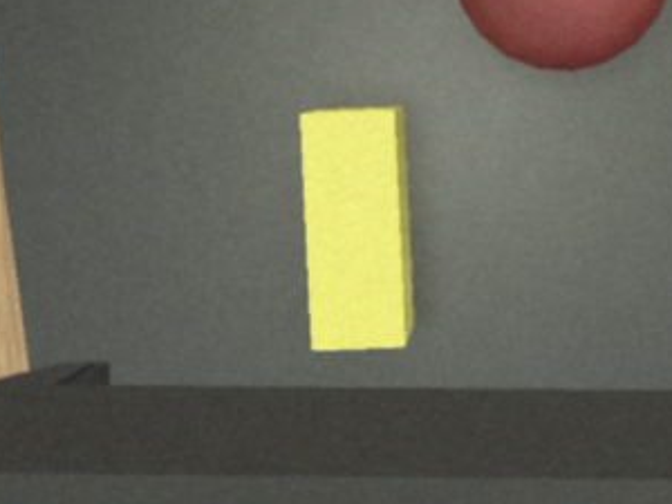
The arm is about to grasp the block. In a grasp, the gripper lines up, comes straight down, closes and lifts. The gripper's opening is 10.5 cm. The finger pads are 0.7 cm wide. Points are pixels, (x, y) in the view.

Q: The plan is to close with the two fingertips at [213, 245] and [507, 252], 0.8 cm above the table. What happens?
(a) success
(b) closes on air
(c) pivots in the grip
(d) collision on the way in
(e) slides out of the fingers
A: a
